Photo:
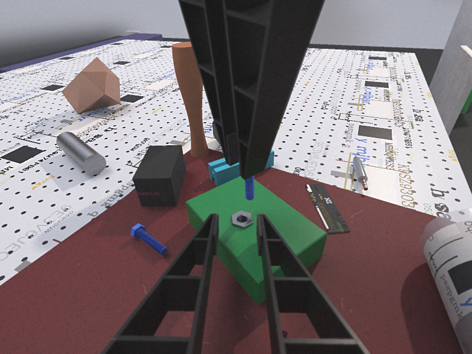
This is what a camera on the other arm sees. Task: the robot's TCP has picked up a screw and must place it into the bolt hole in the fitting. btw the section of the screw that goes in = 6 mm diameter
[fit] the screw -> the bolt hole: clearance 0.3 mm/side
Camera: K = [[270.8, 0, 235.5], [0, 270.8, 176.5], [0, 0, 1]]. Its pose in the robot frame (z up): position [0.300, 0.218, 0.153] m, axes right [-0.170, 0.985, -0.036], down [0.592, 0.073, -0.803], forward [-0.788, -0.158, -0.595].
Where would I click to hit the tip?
(249, 197)
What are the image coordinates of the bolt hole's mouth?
(241, 218)
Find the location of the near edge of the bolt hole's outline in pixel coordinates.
(241, 221)
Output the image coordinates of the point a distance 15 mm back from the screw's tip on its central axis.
(249, 180)
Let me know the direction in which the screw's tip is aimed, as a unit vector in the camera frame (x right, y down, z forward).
[0.05, 0.73, 0.68]
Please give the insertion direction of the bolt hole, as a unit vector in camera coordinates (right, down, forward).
[0.04, 0.80, 0.60]
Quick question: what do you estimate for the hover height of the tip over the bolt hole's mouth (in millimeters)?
11 mm
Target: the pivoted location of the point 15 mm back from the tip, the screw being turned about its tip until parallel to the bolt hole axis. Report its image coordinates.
(249, 179)
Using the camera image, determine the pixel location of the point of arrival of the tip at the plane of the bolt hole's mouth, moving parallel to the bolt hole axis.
(249, 209)
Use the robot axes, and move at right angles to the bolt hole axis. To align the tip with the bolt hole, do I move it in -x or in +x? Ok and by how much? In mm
+x, 9 mm
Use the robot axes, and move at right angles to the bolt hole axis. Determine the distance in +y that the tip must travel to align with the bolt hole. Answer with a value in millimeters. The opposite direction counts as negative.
-4
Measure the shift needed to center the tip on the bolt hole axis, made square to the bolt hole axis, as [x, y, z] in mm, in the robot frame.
[9.0, -4.1, 0.0]
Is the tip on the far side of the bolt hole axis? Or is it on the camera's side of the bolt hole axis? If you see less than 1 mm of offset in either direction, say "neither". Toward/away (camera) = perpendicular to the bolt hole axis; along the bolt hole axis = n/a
far side
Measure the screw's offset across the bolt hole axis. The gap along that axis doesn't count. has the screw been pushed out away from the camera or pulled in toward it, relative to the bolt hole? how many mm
pushed out away from the camera, 8 mm
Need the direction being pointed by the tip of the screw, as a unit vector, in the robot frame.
[-0.11, 0.00, -0.99]
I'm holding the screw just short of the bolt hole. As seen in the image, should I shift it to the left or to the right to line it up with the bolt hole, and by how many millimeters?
To the left, 5 mm
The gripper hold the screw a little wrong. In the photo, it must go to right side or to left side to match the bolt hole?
Left side
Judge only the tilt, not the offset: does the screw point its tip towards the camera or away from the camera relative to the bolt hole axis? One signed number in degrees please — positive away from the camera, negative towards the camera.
6
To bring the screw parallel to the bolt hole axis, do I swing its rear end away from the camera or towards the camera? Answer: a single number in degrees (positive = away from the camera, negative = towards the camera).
6
